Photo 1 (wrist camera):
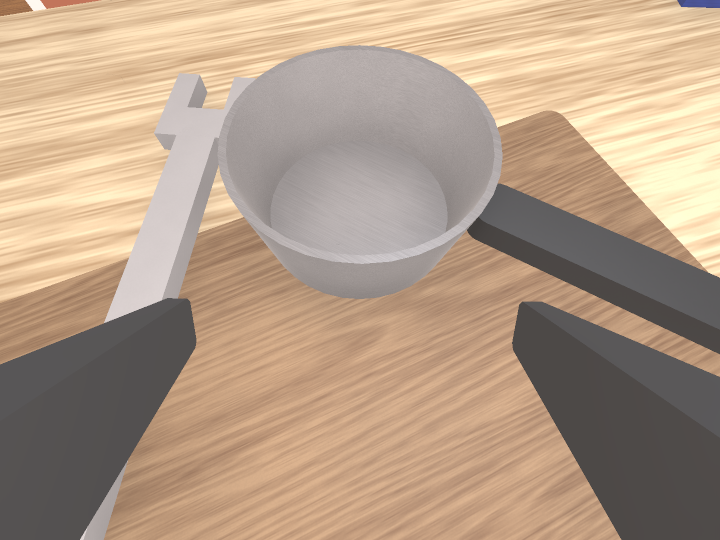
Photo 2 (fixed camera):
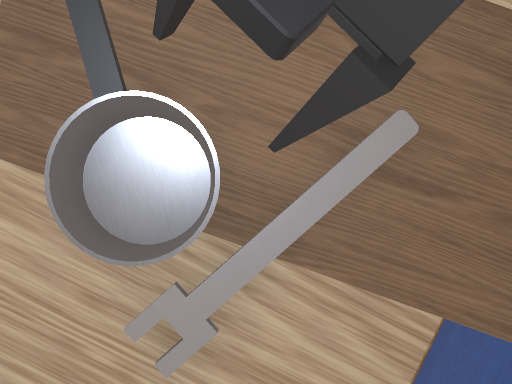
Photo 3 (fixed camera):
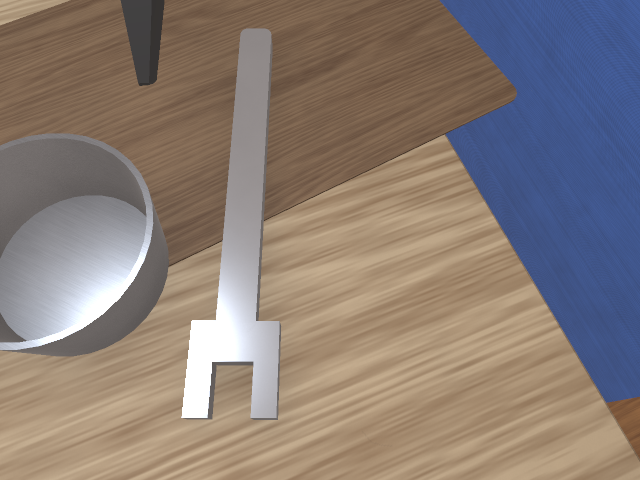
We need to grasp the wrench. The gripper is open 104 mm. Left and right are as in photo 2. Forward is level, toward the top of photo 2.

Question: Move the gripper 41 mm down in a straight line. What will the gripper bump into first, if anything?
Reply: Nothing
